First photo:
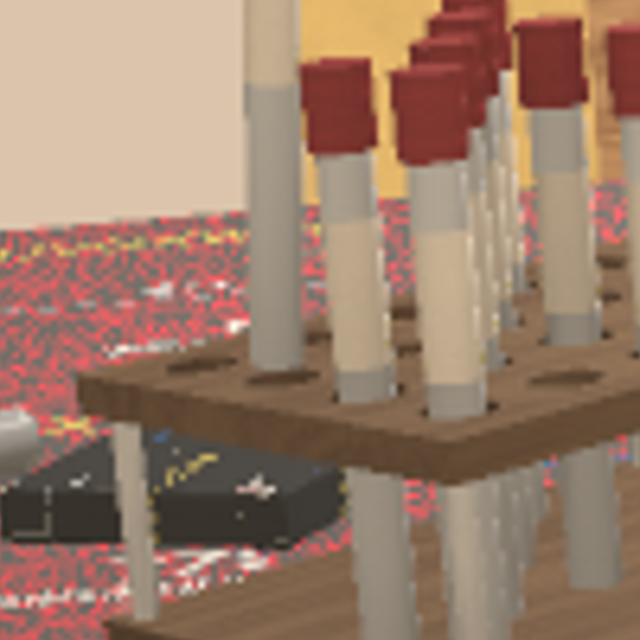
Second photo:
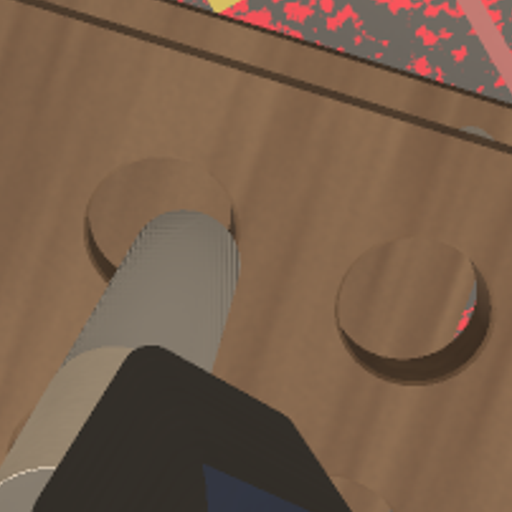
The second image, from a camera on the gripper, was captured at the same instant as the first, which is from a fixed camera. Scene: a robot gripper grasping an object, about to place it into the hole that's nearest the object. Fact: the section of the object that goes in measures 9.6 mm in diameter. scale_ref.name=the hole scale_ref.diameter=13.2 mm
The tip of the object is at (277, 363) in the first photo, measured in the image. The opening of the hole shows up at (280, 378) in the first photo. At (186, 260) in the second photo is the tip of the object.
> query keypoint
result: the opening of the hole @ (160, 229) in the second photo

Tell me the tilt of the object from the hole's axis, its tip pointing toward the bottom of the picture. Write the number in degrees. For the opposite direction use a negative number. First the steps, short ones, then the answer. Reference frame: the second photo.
Tip at (186, 260)
20 mm back along its center line: (163, 313)
If it were straight, that would be at (194, 319)
The difference has a component of 4.5 px toward the top of the picture
At about 12.37 px/mm, that's 4.5 / 12.37 = 0.4 mm
Its rear end leans asin(0.4 / 20) = 1° that way, so its tip points toward the bottom of the picture
Answer: 1
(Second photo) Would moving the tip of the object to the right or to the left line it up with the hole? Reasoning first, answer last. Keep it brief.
Tip at (186, 260), hole at (160, 229)
Gap along the axis ≈ 2.0 mm
Pushed straight in, it lands at (185, 255)
Its miss has a component of 24.9 px to the right
Scale that way ≈ 11.32 px/mm
Offset = 24.9 / 11.32 = 2.2 mm
Answer: Left
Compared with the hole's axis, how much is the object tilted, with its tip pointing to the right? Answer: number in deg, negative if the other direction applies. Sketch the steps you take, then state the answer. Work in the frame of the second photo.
Tip at (186, 260)
20 mm back along its center line: (163, 313)
If it were straight, that would be at (194, 319)
The difference has a component of 30.7 px to the left
At about 12.96 px/mm, that's 30.7 / 12.96 = 2.4 mm
Its rear end leans asin(2.4 / 20) = 7° that way, so its tip points to the right
Answer: 7
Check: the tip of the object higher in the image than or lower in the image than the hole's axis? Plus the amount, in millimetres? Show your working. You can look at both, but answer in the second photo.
Tip at (186, 260), hole at (160, 229)
Gap along the axis ≈ 2.0 mm
Pushed straight in, it lands at (185, 255)
Its miss has a component of 25.1 px toward the bottom of the picture
Scale that way ≈ 10.88 px/mm
Offset = 25.1 / 10.88 = 2.3 mm
Answer: 2.3 mm lower
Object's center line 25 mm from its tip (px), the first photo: (275, 221)
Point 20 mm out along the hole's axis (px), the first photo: (269, 263)
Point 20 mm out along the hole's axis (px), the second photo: (165, 283)
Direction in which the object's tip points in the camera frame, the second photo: [0.25, -0.12, 0.96]
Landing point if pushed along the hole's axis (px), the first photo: (278, 374)
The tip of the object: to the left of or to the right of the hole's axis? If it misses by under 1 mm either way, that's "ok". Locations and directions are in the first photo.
ok
